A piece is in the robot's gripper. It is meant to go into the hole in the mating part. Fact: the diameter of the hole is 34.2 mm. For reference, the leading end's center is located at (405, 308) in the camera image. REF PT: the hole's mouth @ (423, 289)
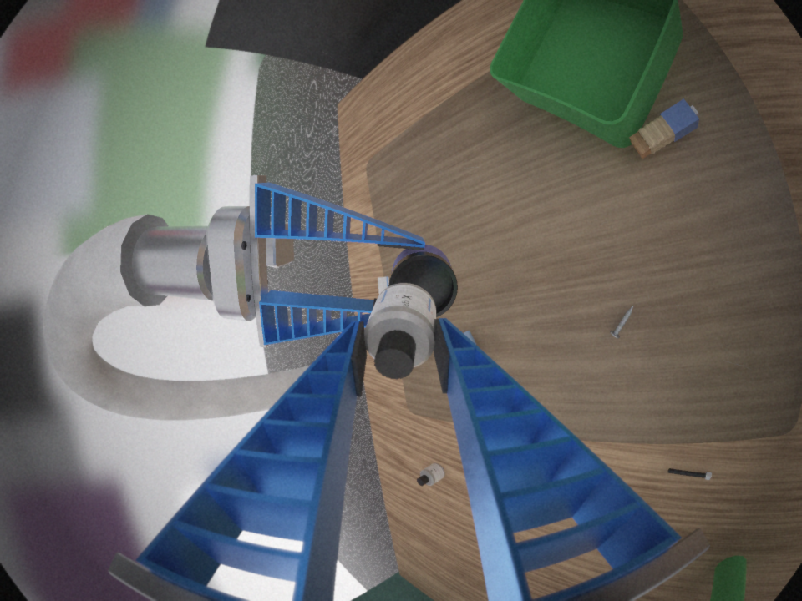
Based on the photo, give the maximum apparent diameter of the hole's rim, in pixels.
61

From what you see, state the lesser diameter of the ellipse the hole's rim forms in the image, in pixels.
57

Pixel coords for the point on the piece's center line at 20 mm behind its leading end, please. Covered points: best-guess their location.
(400, 332)

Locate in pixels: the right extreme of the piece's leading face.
(431, 309)

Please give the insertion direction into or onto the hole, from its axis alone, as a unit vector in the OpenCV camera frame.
[0.04, -0.38, 0.92]

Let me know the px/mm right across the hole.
1.8

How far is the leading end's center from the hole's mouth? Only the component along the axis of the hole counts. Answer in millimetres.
28 mm

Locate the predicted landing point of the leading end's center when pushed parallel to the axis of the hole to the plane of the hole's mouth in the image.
(407, 288)

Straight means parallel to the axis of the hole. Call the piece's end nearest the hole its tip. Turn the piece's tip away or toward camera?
away

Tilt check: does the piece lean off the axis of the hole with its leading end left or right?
right

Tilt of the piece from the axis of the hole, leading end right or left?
right

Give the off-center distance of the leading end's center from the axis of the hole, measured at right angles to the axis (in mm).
9
